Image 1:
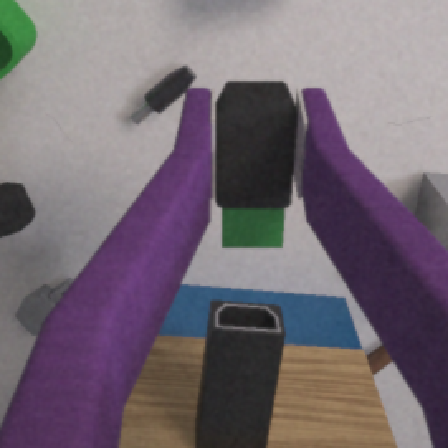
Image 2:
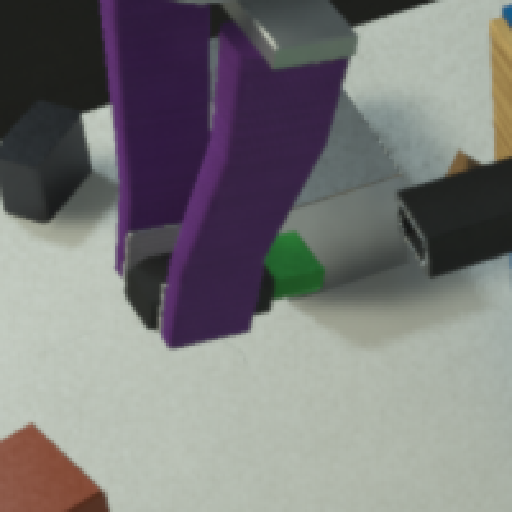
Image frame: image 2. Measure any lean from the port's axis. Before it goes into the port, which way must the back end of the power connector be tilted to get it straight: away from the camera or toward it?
The back end must be tilted 14° away from the camera.
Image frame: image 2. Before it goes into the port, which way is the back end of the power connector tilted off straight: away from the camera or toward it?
The back end is tilted 14° toward the camera.
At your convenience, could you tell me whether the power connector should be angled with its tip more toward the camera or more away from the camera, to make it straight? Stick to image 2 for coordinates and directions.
Toward
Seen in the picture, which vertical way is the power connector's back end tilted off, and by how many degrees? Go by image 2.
Up, 5°
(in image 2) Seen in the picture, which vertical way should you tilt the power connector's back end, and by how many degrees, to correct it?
Down, 5°
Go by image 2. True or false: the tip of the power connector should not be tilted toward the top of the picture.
False
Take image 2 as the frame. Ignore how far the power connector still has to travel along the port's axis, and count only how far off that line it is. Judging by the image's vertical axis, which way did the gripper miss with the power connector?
Up
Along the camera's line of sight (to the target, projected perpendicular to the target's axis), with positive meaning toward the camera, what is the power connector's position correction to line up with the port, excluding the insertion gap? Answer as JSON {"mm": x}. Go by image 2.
{"mm": -4.9}
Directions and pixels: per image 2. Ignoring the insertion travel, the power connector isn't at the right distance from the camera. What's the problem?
It's too close to the camera.
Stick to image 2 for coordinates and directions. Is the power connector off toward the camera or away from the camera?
toward the camera
